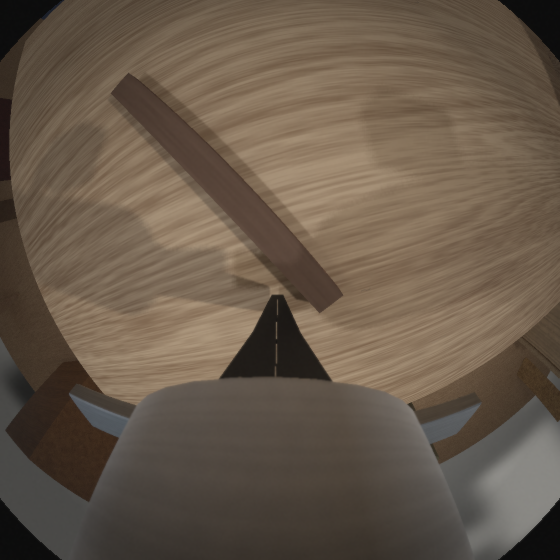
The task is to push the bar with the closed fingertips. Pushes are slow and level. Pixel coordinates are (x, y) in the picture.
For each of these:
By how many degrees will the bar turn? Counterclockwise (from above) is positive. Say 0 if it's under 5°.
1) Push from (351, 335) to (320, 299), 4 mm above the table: 0
